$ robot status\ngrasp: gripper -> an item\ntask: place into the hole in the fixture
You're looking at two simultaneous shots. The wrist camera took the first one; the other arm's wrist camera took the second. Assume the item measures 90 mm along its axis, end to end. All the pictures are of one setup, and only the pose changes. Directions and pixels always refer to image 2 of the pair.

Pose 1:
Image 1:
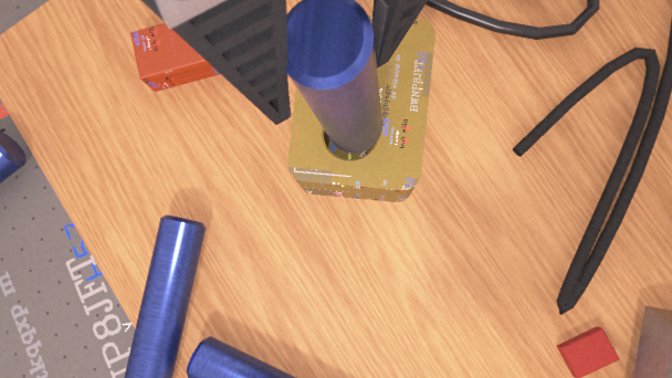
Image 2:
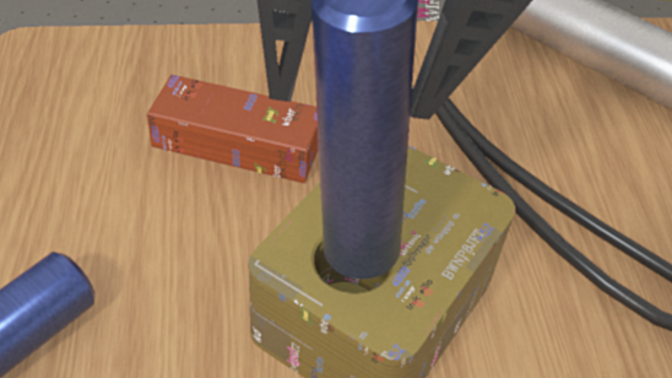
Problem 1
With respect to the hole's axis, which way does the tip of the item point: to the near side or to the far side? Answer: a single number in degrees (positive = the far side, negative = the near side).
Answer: 2
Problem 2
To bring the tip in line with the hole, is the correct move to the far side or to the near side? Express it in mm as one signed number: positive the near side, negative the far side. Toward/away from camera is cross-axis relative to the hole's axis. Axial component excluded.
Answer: -0.1
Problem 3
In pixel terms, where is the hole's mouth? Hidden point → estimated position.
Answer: x=352, y=259
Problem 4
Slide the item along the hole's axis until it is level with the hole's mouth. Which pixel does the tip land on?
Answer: x=360, y=260
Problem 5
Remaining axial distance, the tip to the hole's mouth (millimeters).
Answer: 4.7 mm

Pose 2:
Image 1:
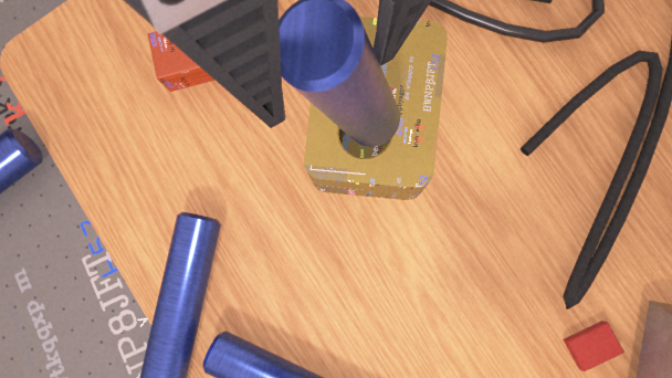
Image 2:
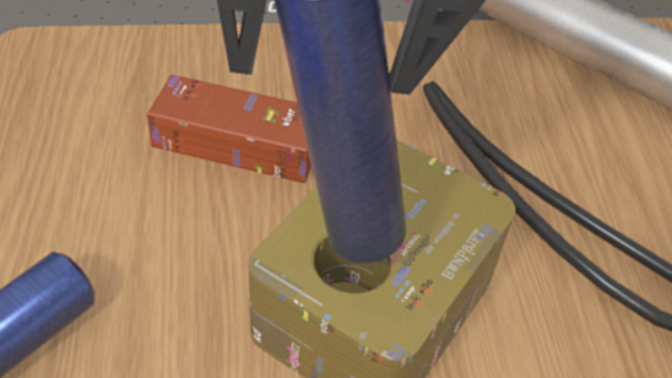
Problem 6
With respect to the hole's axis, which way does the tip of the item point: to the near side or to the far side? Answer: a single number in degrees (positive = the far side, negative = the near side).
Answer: 2
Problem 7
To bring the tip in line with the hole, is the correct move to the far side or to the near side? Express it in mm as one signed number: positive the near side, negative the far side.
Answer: 0.0
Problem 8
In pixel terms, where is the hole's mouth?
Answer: x=352, y=259
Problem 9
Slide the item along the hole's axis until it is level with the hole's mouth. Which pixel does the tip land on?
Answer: x=363, y=260
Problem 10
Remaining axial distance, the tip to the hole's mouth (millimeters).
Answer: 11.8 mm

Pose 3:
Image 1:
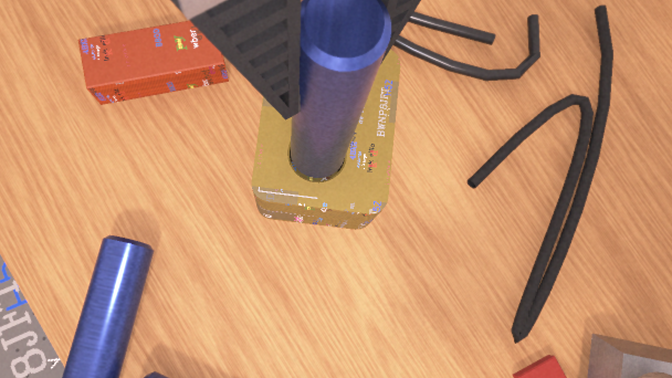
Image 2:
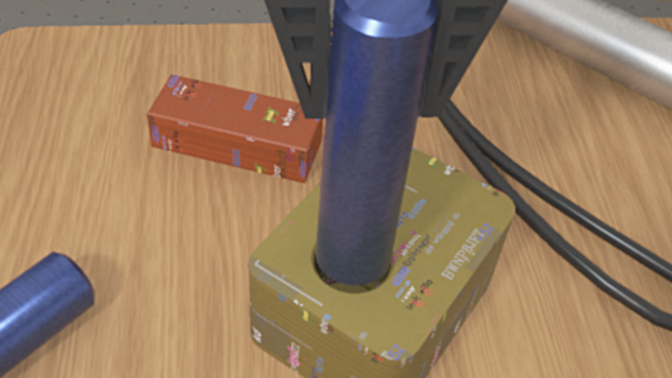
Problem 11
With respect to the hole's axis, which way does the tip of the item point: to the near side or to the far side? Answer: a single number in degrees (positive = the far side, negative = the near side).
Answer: 0
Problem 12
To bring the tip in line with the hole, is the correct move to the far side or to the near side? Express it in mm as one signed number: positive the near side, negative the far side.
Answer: 0.0
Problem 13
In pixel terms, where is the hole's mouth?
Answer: x=352, y=259
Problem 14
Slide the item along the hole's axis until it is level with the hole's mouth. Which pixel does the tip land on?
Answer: x=352, y=259
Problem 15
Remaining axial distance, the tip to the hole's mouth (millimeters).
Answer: 0.5 mm
